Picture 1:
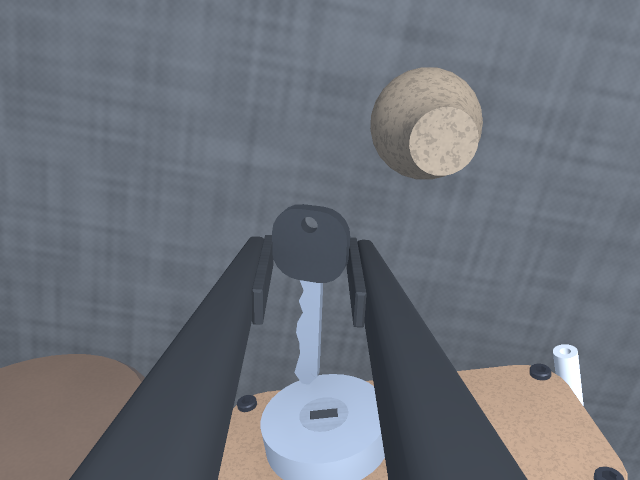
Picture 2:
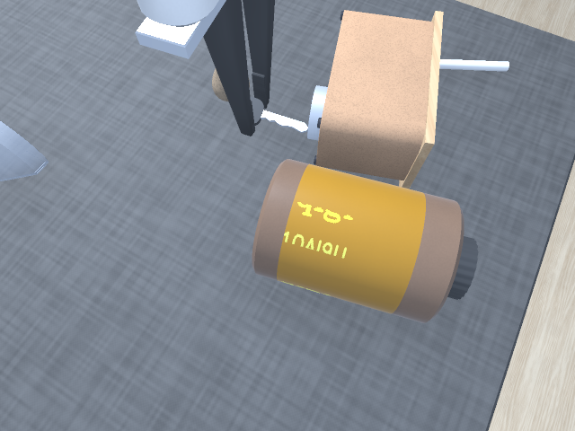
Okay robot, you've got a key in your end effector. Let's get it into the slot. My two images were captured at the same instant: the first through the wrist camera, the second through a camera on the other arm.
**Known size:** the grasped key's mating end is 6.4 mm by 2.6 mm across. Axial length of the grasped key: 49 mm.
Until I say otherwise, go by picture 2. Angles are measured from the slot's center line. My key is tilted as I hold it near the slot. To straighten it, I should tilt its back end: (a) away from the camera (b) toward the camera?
b
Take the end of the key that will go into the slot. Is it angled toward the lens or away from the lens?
Toward the lens
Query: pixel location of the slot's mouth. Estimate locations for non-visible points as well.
[312, 112]
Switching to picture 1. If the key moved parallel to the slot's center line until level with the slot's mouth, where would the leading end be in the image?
[307, 386]
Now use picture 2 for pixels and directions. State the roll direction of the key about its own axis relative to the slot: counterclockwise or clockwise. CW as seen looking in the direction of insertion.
clockwise
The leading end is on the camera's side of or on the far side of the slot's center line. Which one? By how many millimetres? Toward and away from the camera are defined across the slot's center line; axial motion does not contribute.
far side, 7 mm
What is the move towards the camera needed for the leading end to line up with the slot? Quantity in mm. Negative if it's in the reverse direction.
+7
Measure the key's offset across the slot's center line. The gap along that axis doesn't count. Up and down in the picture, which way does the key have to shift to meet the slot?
Up
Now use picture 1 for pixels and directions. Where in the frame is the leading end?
[306, 381]
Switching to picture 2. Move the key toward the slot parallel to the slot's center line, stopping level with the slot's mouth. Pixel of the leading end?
[310, 129]
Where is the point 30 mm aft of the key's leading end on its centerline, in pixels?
[263, 115]
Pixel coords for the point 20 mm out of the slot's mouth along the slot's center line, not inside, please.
[280, 107]
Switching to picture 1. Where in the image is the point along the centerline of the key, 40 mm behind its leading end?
[310, 245]
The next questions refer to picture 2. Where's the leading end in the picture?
[307, 129]
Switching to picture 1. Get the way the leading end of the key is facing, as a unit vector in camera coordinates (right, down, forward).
[-0.03, 0.92, 0.39]
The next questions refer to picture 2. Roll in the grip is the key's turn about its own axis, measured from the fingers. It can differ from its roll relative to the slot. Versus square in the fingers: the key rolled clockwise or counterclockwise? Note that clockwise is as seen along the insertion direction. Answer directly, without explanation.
clockwise
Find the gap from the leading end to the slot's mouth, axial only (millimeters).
2 mm
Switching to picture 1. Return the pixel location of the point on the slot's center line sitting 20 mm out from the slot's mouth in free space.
[313, 346]
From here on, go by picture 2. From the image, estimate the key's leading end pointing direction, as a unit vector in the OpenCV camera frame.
[0.93, 0.33, -0.15]
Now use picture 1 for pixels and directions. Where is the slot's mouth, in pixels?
[323, 413]
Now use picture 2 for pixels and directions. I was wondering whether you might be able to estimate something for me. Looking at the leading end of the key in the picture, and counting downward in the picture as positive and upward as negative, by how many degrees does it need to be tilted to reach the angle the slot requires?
-8°
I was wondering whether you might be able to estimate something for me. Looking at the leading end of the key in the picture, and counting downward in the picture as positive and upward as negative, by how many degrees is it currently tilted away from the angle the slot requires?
+8°
